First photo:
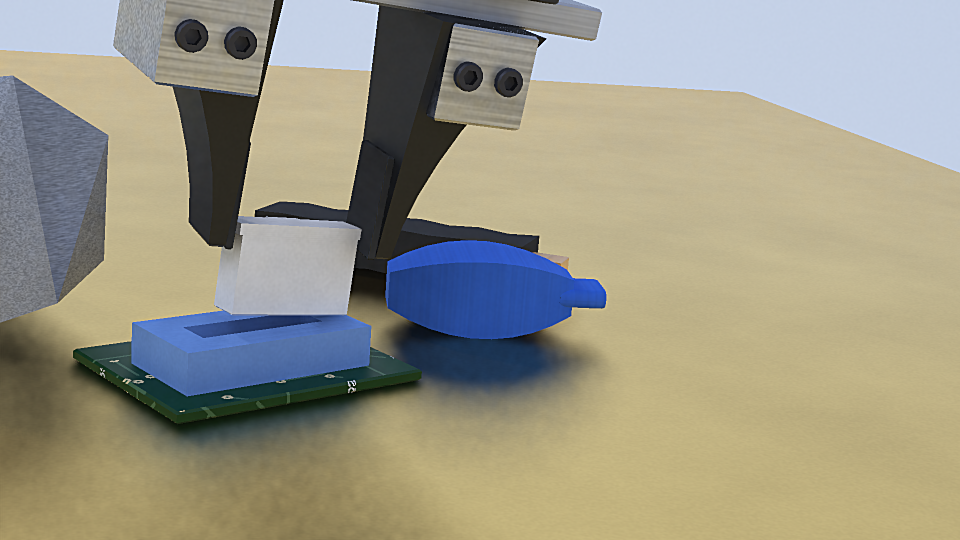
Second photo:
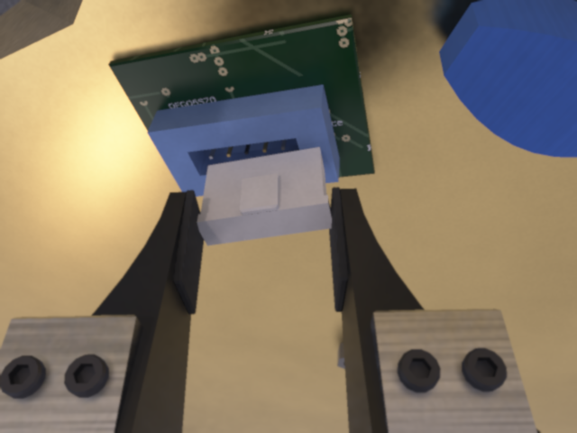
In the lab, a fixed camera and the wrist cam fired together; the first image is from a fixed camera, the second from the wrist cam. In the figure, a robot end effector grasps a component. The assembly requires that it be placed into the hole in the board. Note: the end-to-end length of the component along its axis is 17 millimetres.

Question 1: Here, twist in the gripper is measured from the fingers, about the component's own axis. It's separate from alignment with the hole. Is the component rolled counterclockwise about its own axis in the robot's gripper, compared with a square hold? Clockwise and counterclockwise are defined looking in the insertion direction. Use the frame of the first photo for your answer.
Yes
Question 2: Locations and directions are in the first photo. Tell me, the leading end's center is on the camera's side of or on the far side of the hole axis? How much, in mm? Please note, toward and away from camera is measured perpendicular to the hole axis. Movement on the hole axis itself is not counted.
Far side, 1.4 mm
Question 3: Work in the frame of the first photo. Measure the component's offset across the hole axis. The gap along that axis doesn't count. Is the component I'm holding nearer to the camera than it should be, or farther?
It's farther than it should be.
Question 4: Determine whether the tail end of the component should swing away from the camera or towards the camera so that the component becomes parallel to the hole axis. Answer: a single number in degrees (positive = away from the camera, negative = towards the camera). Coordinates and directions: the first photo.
-3
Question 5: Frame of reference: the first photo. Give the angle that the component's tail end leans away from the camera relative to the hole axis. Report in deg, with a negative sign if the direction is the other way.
3
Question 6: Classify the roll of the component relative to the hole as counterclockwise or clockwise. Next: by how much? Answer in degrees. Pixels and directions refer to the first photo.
Clockwise, 2 degrees
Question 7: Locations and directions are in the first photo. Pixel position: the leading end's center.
(281, 311)
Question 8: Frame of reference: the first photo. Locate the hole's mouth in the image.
(253, 324)
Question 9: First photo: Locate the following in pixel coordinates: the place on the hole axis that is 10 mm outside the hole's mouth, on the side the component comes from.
(255, 270)
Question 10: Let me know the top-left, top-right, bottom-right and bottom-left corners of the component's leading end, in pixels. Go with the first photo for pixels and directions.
(213, 306), (327, 307), (346, 316), (231, 315)
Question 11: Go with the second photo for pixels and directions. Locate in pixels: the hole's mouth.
(245, 157)
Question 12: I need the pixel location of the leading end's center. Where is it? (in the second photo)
(266, 167)
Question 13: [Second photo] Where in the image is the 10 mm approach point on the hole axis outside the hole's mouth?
(237, 191)
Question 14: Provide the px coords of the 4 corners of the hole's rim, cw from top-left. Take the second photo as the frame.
(187, 152), (295, 138), (303, 163), (199, 175)
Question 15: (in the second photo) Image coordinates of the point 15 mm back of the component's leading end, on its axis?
(264, 219)
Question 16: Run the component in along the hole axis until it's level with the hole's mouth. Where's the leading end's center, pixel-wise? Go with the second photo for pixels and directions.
(268, 160)
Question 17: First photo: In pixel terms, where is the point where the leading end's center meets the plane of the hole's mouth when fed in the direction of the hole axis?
(280, 323)
